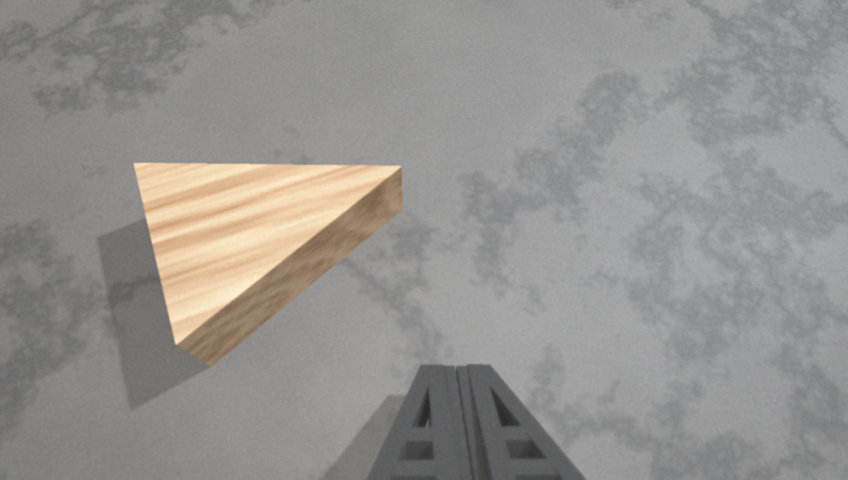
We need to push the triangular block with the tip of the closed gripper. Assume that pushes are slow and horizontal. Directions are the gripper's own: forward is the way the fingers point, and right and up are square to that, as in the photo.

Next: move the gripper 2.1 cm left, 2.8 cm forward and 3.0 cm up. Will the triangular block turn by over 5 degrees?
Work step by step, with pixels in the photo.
The push goes from (455, 378) to (357, 197).
In the photo, it goes mostly up.
The center of mass is at (253, 239). Projected to the push's height, it's at (255, 243).
The push's line passes right of the center of mass.
Pushing up, right of the center of mass, turns it counterclockwise.
Answer: Yes.
